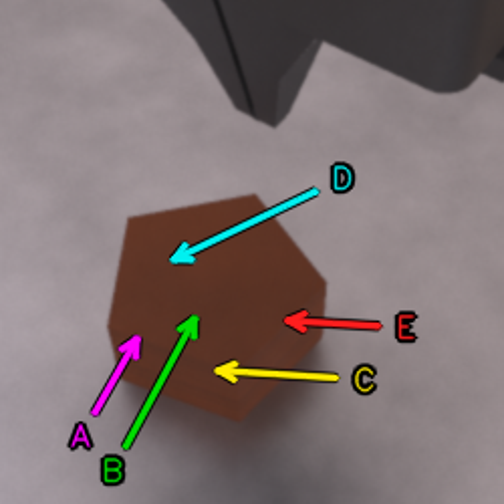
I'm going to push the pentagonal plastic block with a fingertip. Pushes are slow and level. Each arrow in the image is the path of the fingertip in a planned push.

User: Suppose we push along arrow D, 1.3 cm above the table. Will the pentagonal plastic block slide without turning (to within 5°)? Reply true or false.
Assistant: false
